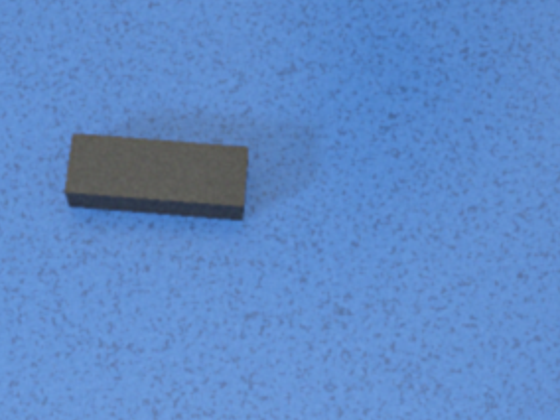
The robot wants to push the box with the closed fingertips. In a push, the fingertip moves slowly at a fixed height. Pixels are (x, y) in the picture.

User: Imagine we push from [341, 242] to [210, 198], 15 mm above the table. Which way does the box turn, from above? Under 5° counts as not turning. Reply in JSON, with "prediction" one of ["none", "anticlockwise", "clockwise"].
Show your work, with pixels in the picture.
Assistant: In the picture, it goes mostly left.
The center of mass is at [158, 177].
The push's line passes through the center of mass.
Pushing left, through the center of mass, slides it with almost no turn.
Answer: {"prediction": "none"}
